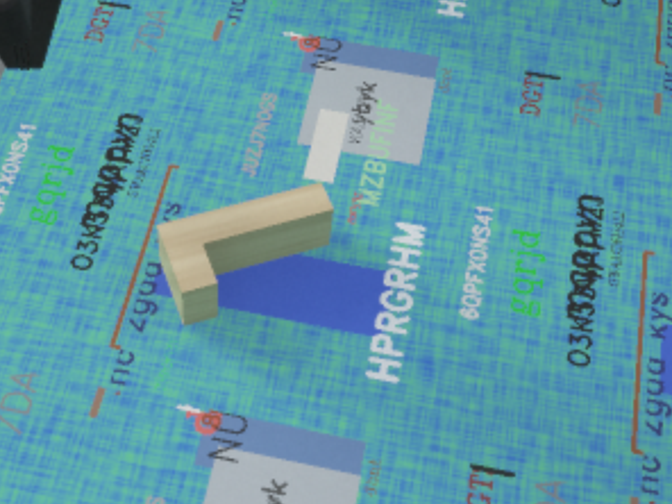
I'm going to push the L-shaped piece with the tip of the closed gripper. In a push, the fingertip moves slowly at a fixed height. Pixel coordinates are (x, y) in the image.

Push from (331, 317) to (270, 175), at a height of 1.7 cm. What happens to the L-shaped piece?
It slides, and turns counterclockwise by about 50° (seen from above).
